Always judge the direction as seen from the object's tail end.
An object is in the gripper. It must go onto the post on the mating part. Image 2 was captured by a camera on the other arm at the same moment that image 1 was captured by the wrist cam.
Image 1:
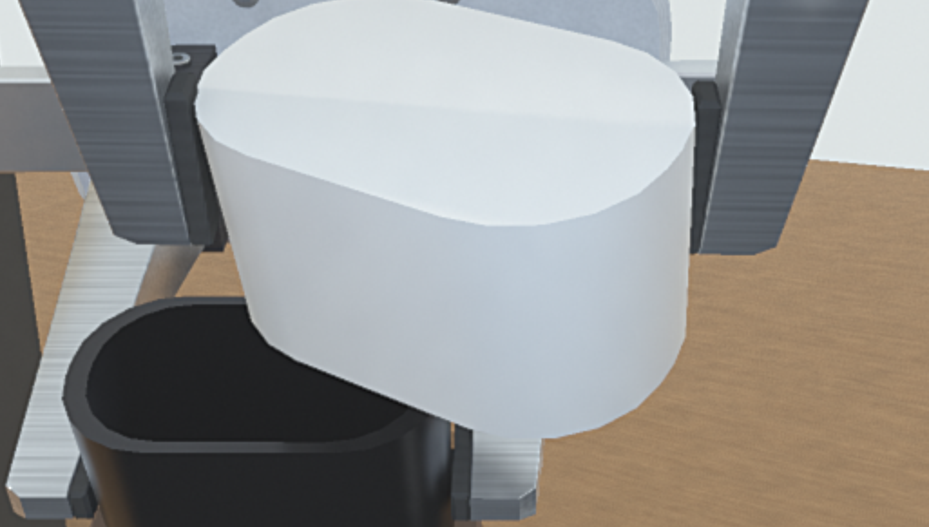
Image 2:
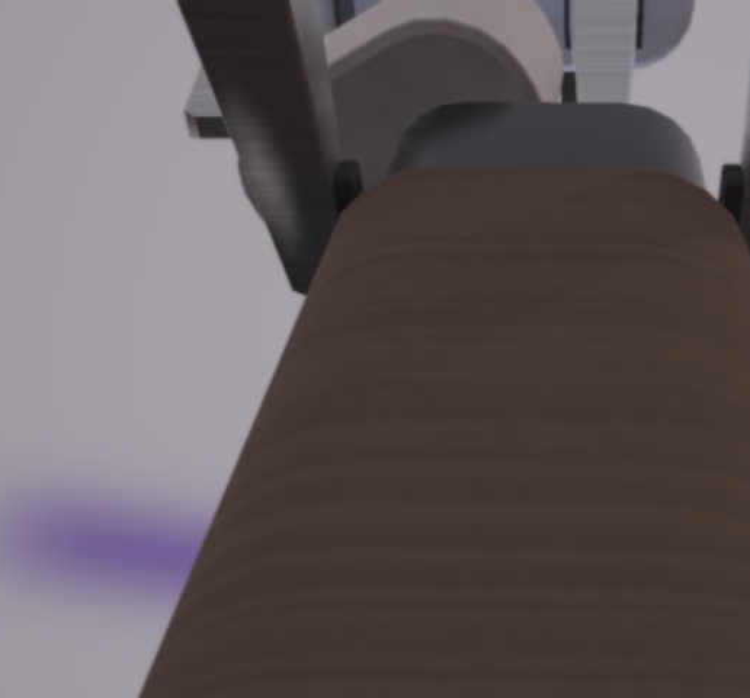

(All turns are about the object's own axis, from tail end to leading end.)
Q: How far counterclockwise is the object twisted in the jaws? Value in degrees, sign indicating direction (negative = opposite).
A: -30
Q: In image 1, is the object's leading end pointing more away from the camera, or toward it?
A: away
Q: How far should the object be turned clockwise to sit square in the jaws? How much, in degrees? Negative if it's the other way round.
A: -30
